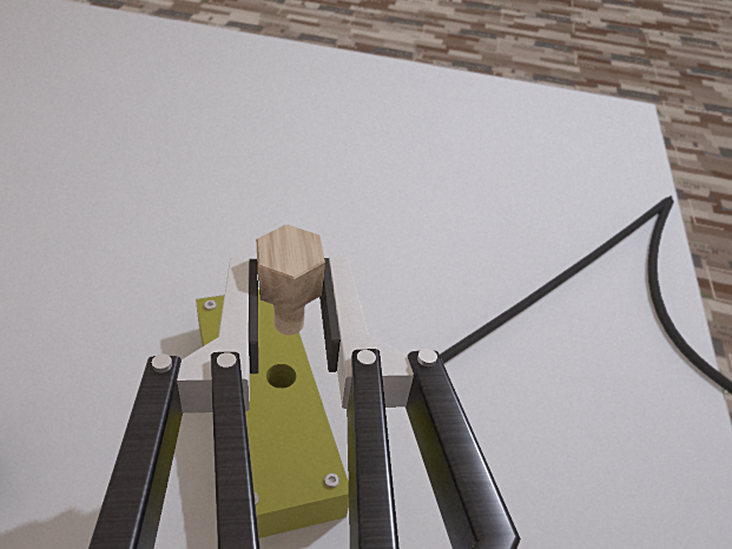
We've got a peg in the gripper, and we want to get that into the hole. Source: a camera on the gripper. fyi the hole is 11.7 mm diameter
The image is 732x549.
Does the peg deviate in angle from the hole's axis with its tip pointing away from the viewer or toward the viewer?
away
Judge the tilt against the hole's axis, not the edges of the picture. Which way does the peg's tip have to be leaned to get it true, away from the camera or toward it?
Toward
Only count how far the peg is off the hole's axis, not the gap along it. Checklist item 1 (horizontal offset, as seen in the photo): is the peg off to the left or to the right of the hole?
Right
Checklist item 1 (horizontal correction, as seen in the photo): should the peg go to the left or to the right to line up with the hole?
Left
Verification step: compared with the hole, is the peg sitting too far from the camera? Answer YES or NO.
NO
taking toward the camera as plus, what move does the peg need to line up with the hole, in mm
-10.1 mm
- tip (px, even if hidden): (289, 324)
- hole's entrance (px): (281, 375)
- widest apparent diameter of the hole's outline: 30 px
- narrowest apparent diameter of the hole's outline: 25 px
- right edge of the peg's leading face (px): (301, 324)
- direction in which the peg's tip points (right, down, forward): [-0.04, 0.62, 0.79]
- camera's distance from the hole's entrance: 23.5 cm
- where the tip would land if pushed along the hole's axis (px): (285, 398)
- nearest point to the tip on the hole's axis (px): (283, 301)
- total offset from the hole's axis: 10.3 mm
